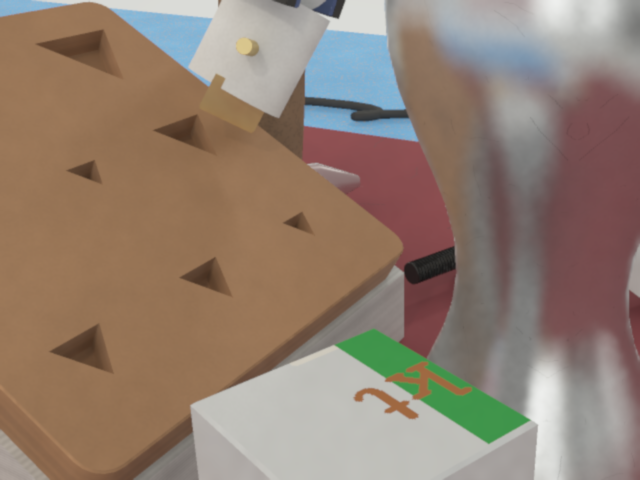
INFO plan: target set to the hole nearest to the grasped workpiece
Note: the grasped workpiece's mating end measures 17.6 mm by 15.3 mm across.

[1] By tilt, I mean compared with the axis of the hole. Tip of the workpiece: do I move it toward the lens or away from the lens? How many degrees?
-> Away from the lens, 24.0°

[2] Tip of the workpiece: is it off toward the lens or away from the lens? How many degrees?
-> Toward the lens, 24.0°

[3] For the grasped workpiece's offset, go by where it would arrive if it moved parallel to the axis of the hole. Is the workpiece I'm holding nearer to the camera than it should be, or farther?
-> It's farther than it should be.

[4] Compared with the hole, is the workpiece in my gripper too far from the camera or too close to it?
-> It's too far from the camera.

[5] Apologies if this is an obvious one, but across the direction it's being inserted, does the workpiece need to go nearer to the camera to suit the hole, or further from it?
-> nearer

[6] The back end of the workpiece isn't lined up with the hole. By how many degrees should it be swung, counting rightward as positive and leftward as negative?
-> -6.6°

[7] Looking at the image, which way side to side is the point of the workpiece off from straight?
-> Left

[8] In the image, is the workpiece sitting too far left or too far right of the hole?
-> Right

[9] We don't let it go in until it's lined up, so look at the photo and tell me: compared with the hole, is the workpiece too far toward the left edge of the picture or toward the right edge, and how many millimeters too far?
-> Toward the right edge, 6.8 mm

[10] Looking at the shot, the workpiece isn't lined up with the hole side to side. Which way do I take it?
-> Left
